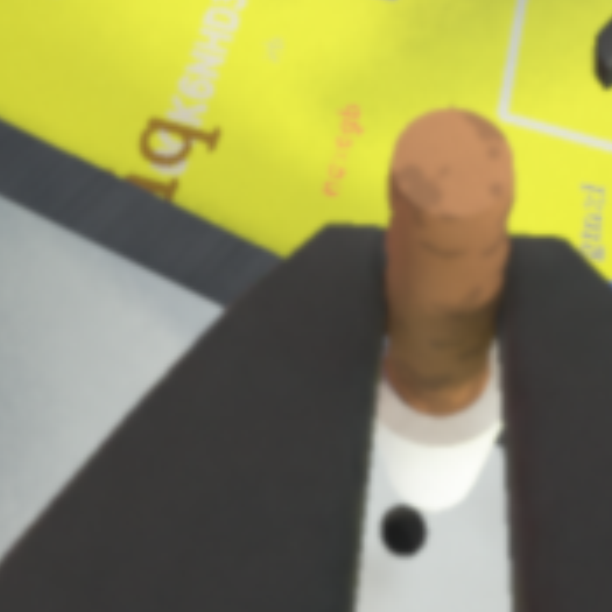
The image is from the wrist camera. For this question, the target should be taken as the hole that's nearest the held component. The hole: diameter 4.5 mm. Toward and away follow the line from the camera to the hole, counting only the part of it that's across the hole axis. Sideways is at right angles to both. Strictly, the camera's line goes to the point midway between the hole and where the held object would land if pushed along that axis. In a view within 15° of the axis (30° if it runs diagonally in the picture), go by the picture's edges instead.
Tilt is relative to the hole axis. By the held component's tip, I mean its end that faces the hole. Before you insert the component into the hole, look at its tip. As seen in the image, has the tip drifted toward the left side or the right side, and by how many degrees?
The right side, 9 degrees
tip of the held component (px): (429, 487)
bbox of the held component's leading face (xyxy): [405, 463, 452, 513]
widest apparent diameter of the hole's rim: 55 px
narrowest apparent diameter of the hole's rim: 48 px
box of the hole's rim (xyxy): [378, 503, 427, 558]
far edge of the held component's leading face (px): (441, 466)
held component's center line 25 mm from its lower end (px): (438, 362)
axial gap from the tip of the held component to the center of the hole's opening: 12.2 mm
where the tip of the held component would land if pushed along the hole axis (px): (402, 533)
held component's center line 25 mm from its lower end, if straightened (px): (499, 369)
